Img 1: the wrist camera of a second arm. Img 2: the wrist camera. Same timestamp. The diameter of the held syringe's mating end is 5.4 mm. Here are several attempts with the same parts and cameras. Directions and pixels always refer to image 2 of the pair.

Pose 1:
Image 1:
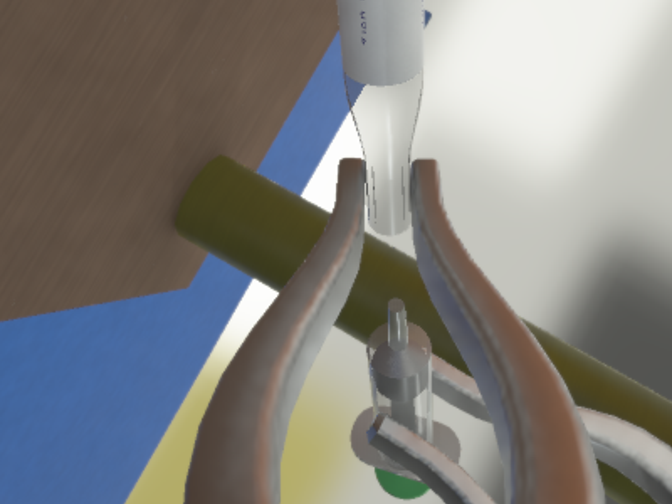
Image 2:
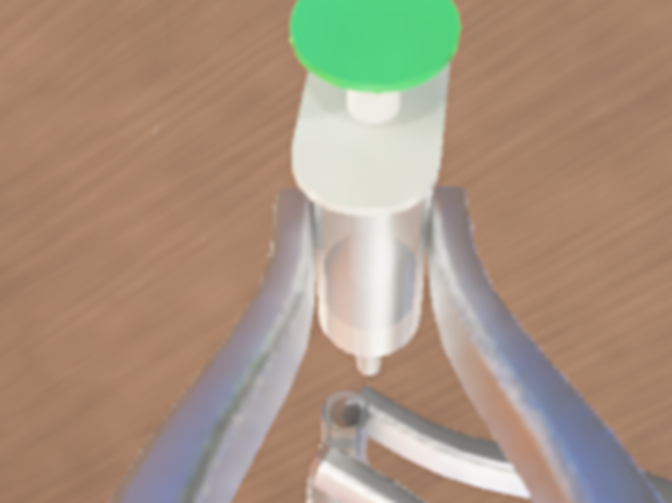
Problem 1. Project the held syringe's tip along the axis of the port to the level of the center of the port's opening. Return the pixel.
(362, 425)

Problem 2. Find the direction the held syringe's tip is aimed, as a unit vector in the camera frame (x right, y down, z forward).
[0.00, 0.63, 0.78]

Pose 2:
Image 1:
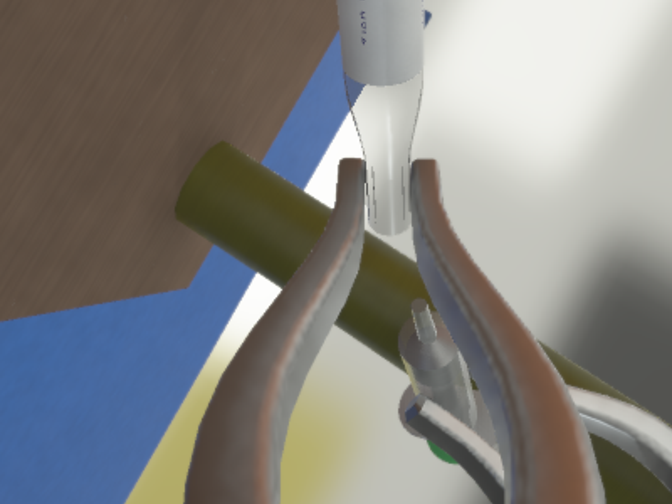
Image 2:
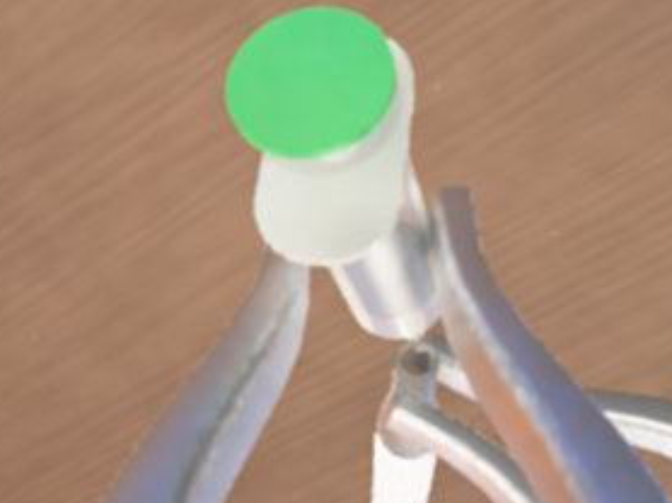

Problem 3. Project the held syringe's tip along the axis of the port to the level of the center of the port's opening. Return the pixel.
(407, 388)

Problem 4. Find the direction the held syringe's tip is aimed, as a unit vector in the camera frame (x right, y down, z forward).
[0.19, 0.48, 0.86]

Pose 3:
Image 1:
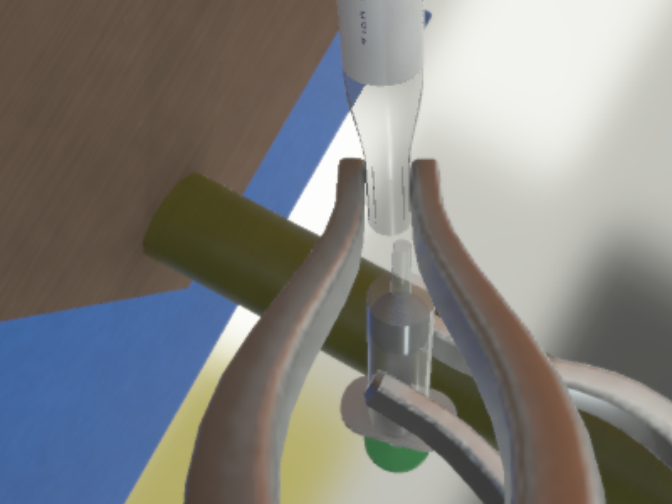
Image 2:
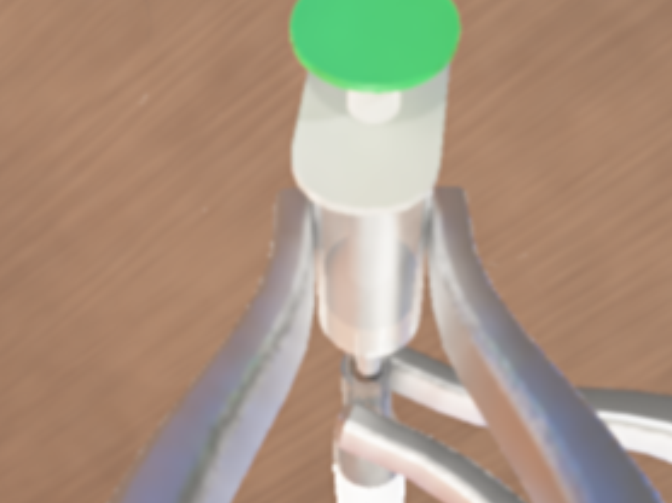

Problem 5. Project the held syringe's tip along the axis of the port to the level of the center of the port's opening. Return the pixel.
(369, 381)

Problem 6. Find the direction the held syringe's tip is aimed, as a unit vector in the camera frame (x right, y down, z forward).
[0.00, 0.63, 0.78]

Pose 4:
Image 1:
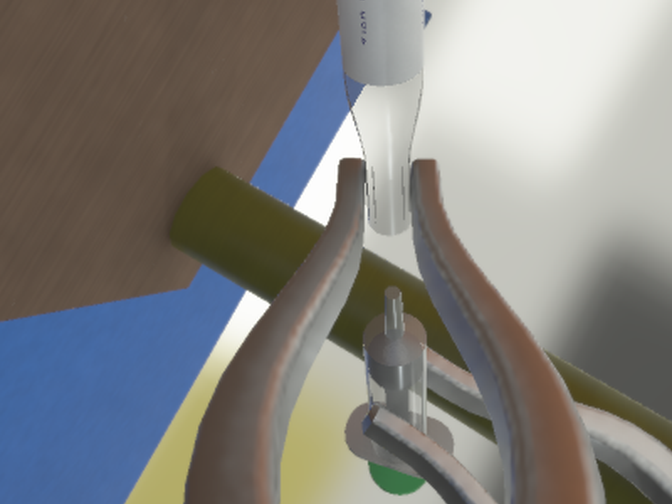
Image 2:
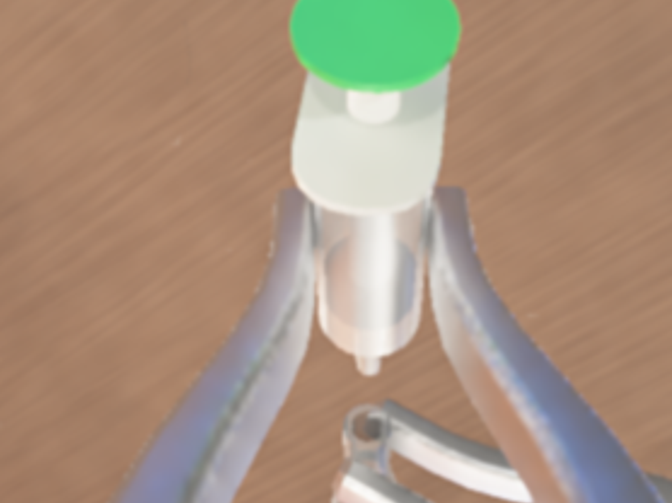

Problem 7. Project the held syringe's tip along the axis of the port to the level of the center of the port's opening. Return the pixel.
(367, 426)

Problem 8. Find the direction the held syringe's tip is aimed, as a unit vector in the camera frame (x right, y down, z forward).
[0.00, 0.63, 0.78]

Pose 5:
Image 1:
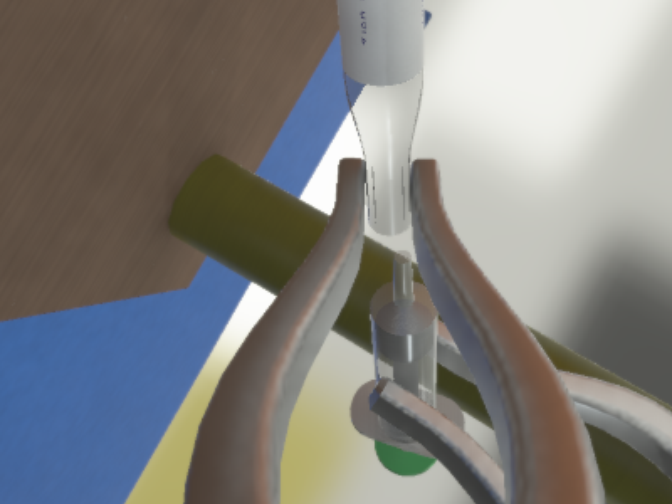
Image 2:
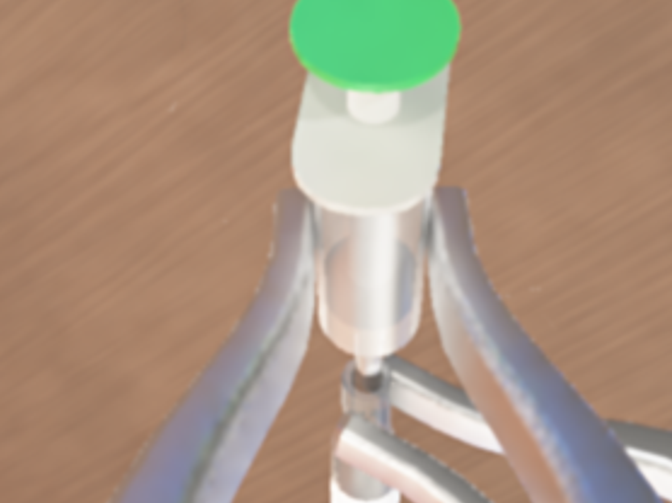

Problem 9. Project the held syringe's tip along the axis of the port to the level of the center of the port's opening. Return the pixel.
(368, 392)

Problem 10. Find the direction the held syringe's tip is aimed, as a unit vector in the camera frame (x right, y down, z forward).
[0.00, 0.63, 0.78]

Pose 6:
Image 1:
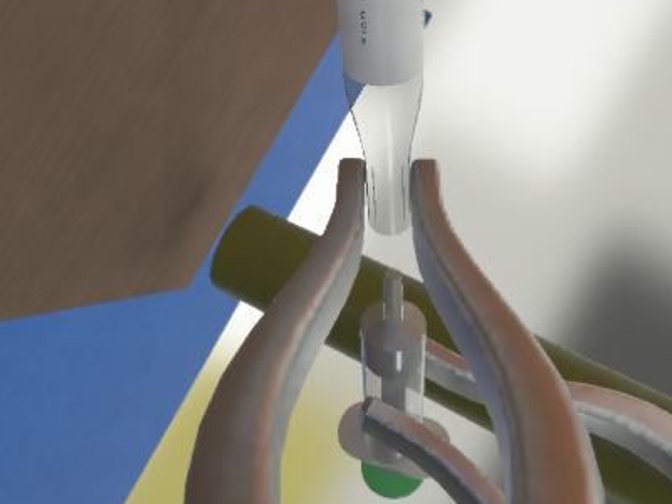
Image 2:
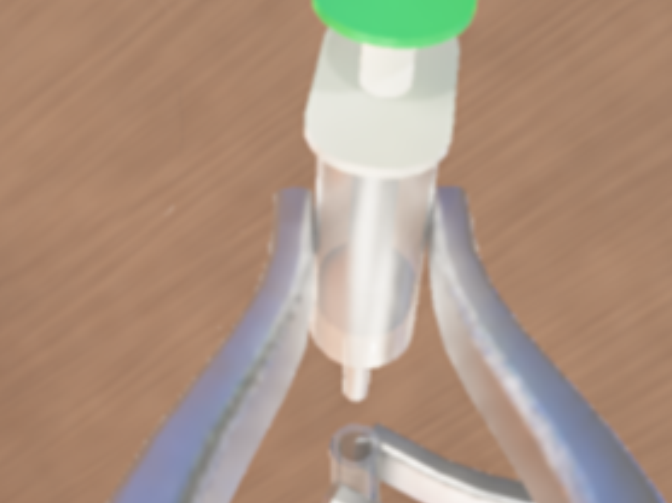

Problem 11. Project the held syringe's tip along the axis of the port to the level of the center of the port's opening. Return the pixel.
(355, 447)

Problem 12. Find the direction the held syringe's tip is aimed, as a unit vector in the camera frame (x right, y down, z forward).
[-0.05, 0.72, 0.69]
